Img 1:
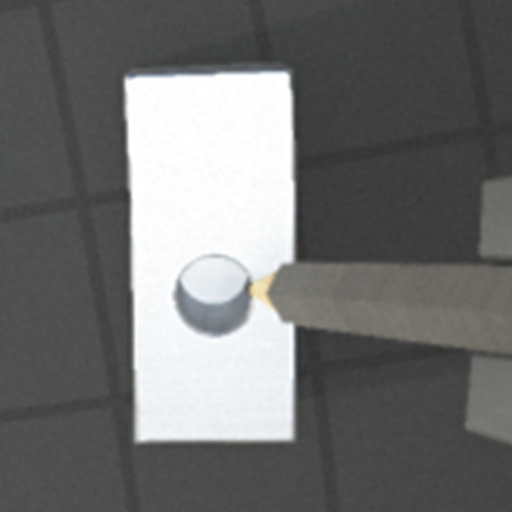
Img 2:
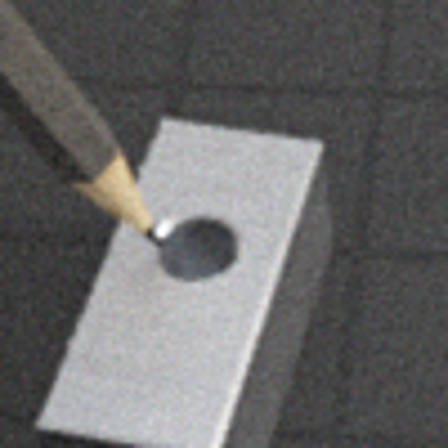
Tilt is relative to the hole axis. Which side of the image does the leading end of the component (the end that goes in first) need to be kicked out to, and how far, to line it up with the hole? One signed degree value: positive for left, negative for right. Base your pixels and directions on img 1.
-16°
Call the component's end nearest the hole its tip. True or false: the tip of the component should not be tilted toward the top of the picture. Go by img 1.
False
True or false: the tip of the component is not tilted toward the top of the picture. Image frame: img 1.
True
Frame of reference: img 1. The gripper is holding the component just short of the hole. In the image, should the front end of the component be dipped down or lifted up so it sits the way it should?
up
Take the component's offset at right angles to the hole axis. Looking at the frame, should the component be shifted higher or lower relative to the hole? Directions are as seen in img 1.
Lower
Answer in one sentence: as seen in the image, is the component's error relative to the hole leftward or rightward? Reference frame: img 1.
Its error is rightward.
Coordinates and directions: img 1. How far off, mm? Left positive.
-4.5 mm
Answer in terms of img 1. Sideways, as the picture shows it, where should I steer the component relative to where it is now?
Further left
